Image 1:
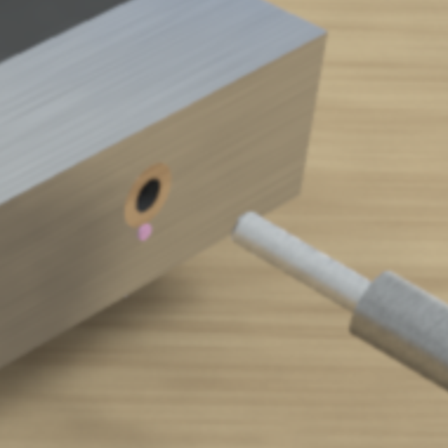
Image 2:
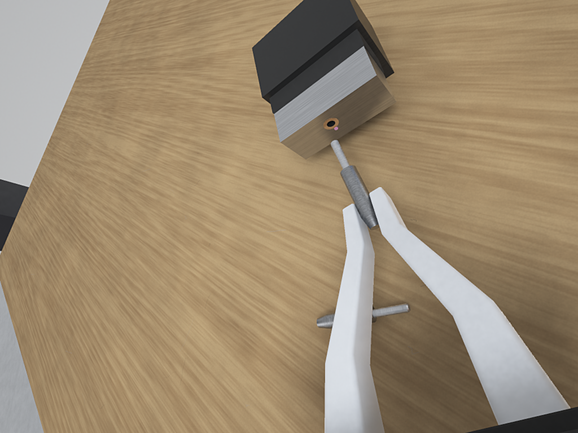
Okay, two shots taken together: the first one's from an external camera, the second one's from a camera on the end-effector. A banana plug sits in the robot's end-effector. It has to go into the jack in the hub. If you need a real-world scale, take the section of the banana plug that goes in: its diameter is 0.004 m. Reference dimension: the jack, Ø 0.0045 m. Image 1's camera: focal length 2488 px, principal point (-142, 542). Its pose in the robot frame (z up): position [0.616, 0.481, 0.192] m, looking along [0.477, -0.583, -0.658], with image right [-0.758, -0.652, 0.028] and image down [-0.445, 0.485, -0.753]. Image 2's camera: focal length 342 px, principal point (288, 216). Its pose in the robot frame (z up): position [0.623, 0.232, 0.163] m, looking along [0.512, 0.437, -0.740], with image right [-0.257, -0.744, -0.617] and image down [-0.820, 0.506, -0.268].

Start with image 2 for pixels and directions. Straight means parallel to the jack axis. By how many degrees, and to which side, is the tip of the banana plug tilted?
7° to the left
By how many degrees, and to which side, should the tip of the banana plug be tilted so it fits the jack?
7° to the right
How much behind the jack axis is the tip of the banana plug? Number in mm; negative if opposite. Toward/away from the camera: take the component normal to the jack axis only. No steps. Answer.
-2.6
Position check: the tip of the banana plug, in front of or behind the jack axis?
In front
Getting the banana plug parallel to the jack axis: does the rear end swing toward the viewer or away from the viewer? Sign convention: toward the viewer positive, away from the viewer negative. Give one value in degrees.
4
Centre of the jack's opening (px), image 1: (147, 195)
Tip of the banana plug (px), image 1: (239, 225)
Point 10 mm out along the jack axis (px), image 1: (213, 231)
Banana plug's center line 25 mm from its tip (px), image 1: (423, 334)
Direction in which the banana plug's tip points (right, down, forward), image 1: [-0.74, -0.53, 0.41]
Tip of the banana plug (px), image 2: (333, 141)
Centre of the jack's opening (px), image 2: (331, 123)
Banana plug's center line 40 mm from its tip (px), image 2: (367, 209)
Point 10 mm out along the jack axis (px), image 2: (335, 138)
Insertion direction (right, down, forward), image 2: [-0.18, -0.87, 0.46]
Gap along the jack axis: 13.7 mm
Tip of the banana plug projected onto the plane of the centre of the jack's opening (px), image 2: (327, 121)
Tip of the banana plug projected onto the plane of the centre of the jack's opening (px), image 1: (148, 175)
